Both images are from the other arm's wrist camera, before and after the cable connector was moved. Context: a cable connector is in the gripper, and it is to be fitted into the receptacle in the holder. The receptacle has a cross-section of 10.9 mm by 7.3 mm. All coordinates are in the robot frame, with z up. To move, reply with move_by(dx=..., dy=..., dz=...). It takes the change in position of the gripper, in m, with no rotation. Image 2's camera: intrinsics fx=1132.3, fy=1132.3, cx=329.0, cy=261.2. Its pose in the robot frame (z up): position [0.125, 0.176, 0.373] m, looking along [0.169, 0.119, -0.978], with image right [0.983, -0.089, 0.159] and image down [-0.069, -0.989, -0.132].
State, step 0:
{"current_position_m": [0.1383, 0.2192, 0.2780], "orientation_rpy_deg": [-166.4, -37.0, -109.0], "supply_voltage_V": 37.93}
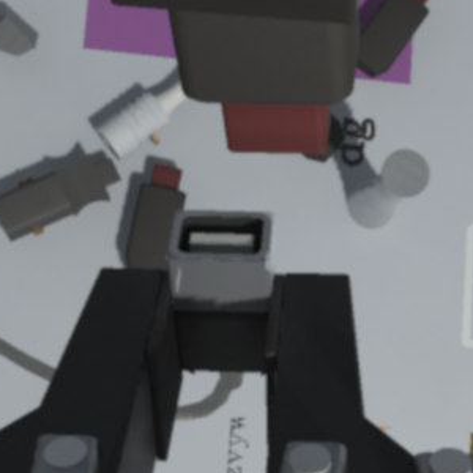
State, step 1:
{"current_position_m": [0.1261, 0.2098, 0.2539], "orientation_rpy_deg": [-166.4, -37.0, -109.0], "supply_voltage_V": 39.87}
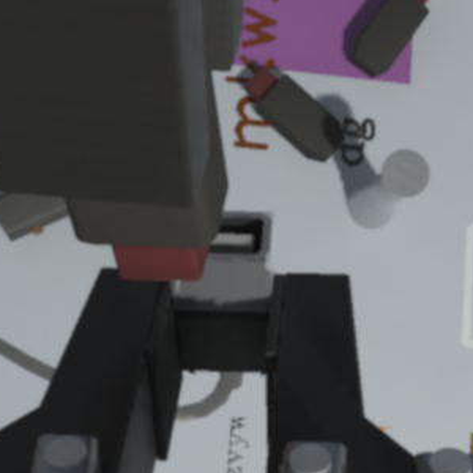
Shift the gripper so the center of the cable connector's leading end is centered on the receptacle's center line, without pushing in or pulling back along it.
move_by(dx=0.0076, dy=0.0071, dz=-0.0052)

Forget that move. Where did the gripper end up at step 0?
[0.1383, 0.2192, 0.2780]

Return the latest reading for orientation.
[-166.4, -37.0, -109.0]

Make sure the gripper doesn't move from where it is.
move_by(dx=0.0000, dy=0.0000, dz=0.0000)
